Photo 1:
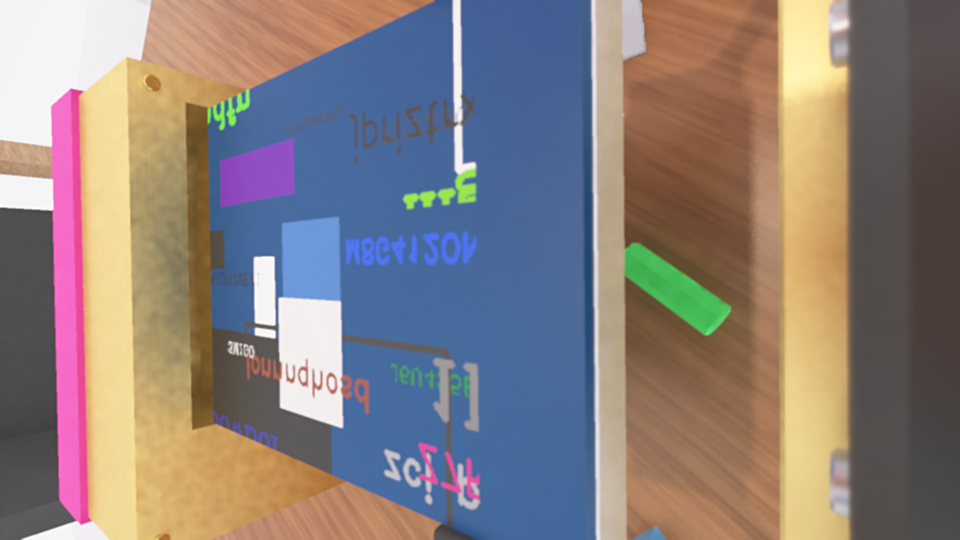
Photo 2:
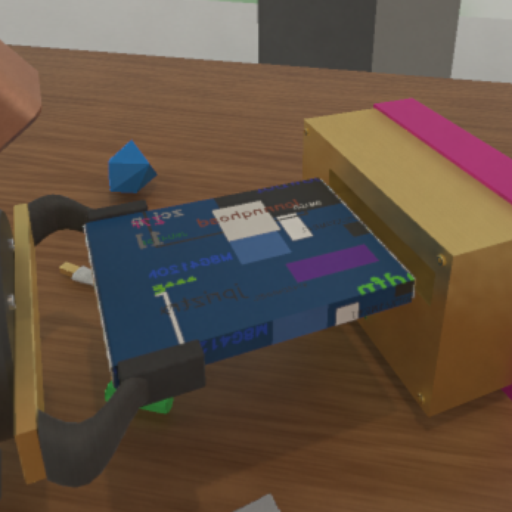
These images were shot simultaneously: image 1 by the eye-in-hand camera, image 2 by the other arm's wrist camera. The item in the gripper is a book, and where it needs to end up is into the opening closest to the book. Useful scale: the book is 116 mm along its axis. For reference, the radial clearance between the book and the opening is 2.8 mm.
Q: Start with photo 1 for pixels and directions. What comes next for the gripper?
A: It's lined up and straight, so push it straight in.
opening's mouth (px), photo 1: [219, 266]
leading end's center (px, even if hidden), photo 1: [229, 266]
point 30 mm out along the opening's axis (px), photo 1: [271, 265]
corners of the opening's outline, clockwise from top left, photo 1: [185, 102], [245, 115], [250, 415], [191, 430]
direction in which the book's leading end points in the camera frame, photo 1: [-0.78, 0.00, 0.62]
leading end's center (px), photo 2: [361, 231]
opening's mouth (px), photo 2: [373, 228]
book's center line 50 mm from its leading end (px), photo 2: [258, 256]
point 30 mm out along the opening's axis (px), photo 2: [314, 242]
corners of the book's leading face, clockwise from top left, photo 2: [321, 178], [416, 279], [414, 298], [320, 194]
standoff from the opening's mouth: 6.1 mm
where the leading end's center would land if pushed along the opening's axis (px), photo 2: [373, 228]
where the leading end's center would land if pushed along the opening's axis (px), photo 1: [219, 266]
